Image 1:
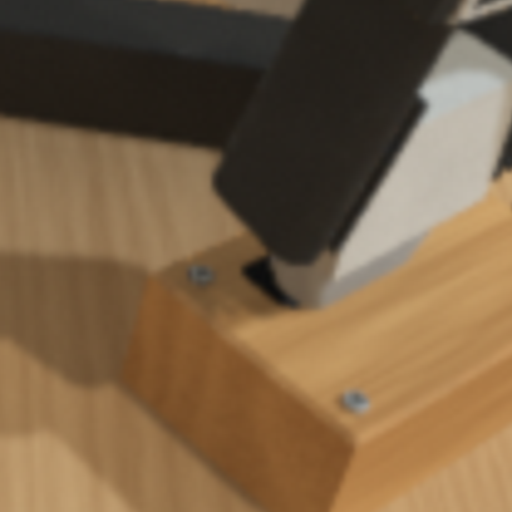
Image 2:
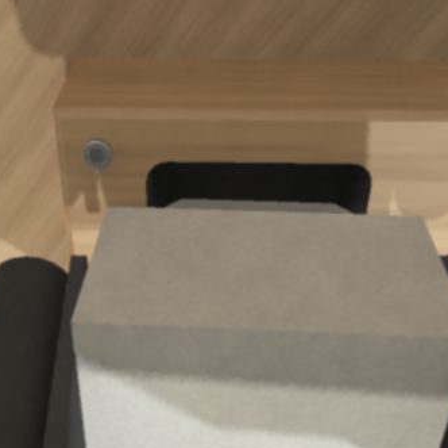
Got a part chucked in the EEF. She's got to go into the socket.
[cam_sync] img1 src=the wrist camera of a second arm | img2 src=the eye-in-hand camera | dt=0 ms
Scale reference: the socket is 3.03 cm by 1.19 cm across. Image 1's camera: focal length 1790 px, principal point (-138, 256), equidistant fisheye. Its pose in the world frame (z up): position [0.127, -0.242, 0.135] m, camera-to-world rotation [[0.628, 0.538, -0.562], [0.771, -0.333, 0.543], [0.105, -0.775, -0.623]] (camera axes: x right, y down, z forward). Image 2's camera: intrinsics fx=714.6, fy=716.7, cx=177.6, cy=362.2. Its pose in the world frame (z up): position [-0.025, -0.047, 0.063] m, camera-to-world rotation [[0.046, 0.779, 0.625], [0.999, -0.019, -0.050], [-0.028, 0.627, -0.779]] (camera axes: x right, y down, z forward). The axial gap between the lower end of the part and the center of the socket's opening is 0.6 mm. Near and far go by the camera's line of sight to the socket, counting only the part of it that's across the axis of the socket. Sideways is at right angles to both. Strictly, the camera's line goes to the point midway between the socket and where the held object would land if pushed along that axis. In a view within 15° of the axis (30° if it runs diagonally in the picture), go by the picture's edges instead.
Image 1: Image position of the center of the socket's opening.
(325, 260)
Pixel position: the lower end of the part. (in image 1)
(343, 270)
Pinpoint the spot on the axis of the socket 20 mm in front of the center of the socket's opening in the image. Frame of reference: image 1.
(359, 155)
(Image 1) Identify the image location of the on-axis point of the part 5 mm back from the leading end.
(351, 245)
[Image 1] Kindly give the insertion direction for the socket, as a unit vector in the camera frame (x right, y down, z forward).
[-0.10, 0.77, 0.62]
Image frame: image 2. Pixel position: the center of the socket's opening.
(256, 203)
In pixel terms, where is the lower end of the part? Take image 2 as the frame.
(255, 230)
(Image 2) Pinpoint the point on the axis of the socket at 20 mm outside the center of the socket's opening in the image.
(267, 283)
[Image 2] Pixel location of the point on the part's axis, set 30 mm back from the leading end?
(260, 366)
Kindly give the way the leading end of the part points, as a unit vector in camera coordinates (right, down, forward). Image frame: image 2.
[0.07, -0.62, 0.78]
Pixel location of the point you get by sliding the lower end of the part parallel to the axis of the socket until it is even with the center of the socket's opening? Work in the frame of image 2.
(255, 228)
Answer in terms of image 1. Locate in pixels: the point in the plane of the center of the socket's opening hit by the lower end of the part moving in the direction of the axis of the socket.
(342, 273)
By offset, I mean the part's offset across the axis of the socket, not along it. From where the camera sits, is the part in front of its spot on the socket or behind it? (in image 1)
in front
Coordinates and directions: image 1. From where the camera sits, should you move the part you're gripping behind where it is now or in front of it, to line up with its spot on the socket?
Behind
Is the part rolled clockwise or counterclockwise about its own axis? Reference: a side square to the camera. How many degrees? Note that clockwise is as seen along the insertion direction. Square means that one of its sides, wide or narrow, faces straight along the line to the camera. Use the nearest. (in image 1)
Clockwise, 31 degrees
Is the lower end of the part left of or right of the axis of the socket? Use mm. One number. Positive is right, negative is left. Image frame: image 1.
3
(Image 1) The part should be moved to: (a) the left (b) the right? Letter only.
a
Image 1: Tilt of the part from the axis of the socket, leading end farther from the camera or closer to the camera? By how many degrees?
Farther, 2 degrees
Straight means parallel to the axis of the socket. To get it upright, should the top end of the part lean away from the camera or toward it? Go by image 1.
away
